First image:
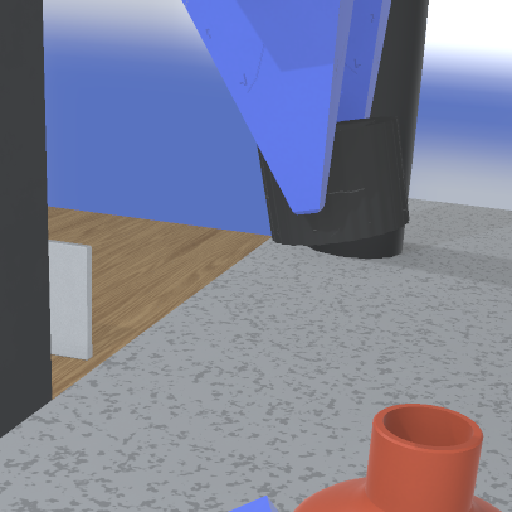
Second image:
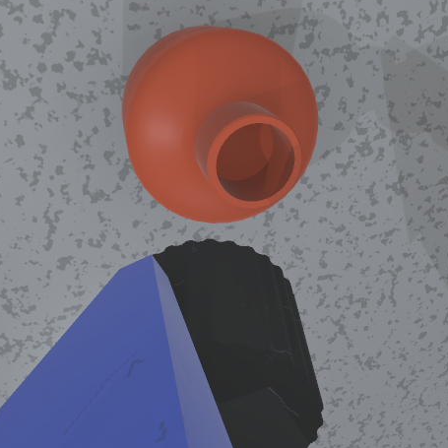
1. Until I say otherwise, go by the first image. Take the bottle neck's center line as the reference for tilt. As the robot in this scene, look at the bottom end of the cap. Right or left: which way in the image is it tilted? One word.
right
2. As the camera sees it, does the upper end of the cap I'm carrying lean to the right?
No
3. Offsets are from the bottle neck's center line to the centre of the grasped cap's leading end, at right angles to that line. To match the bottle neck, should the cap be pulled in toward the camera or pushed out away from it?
Pulled in
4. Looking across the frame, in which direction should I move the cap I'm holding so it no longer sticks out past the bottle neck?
To the right.
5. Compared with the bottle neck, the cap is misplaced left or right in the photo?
Left
